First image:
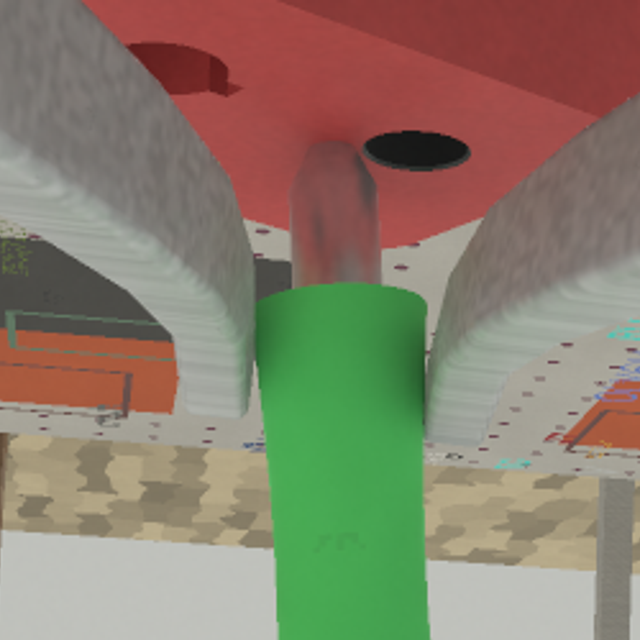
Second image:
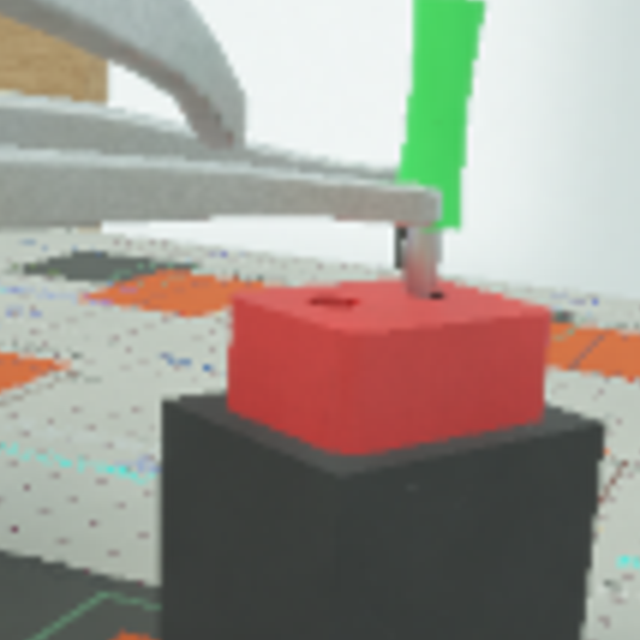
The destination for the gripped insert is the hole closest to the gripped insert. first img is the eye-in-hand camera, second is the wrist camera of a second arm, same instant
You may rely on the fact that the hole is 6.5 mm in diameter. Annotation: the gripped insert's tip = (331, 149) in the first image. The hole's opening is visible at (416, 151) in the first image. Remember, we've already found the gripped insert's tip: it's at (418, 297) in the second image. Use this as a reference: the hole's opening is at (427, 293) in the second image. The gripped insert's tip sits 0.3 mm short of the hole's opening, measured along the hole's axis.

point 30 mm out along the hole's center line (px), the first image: (395, 618)
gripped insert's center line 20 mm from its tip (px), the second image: (432, 163)
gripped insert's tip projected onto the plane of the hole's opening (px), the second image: (418, 298)
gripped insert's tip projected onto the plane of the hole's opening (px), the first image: (331, 145)
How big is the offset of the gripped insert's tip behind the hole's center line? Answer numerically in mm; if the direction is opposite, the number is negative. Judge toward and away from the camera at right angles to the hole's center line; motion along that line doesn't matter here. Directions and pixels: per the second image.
-5.2
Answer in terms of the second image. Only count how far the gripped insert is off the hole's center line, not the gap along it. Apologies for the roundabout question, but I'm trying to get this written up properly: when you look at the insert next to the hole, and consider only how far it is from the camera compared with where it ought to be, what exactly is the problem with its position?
It's too close to the camera
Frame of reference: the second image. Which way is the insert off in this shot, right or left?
It's off to the left.
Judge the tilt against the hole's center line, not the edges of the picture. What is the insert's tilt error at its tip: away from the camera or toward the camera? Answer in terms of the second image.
The tip is off by 5° toward the camera.
